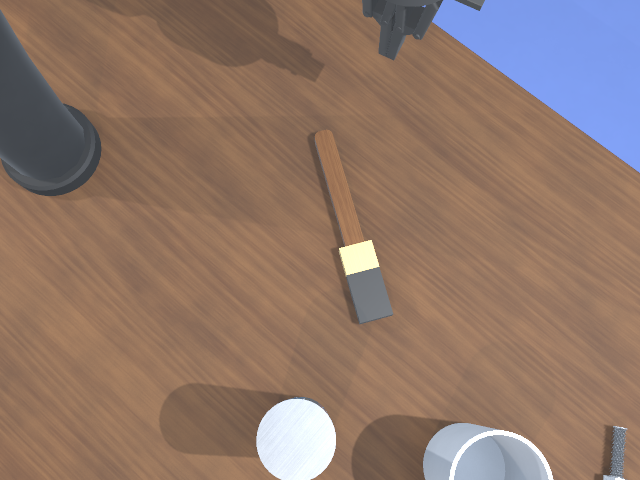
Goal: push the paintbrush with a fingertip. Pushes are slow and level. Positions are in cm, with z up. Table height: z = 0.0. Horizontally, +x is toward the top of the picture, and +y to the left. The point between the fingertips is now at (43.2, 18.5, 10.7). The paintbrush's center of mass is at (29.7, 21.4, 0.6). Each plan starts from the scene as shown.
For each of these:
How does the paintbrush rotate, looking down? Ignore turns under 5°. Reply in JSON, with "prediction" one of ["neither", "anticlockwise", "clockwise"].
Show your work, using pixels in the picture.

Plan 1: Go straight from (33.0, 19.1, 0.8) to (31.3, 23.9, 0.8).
Center of mass: (351, 234)
Path: (375, 200) to (325, 218)
Looking along the push, its line passes 2.3 cm right of the center of mass.
Pushing on the right turns it counterclockwise.
Answer: {"prediction": "anticlockwise"}

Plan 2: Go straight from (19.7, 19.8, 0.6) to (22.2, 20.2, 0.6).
Center of mass: (351, 234)
Path: (370, 342) to (365, 315)
The line of the push goes through the center of mass.
That leaves almost no lever to turn it.
Answer: {"prediction": "neither"}

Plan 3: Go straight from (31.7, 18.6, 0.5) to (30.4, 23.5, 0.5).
Center of mass: (351, 234)
Path: (380, 214) to (328, 227)
Looking along the push, its line passes 1.2 cm right of the center of mass.
Pushing on the right turns it counterclockwise.
Answer: {"prediction": "anticlockwise"}

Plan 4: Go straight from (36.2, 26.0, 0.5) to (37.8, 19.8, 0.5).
Center of mass: (351, 234)
Path: (302, 170) to (367, 154)
Looking along the push, its line passes 7.4 cm left of the center of mass.
Pushing on the left turns it clockwise.
Answer: {"prediction": "clockwise"}

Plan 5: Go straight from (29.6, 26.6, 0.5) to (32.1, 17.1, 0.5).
Center of mass: (351, 234)
Path: (295, 236) to (396, 210)
Looking along the push, its line passes 1.2 cm left of the center of mass.
Pushing on the left turns it clockwise.
Answer: {"prediction": "clockwise"}

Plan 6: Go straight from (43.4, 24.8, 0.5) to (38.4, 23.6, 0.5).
Center of mass: (351, 234)
Path: (315, 101) to (328, 148)
The line of the push goes through the center of mass.
That leaves almost no lever to turn it.
Answer: {"prediction": "neither"}
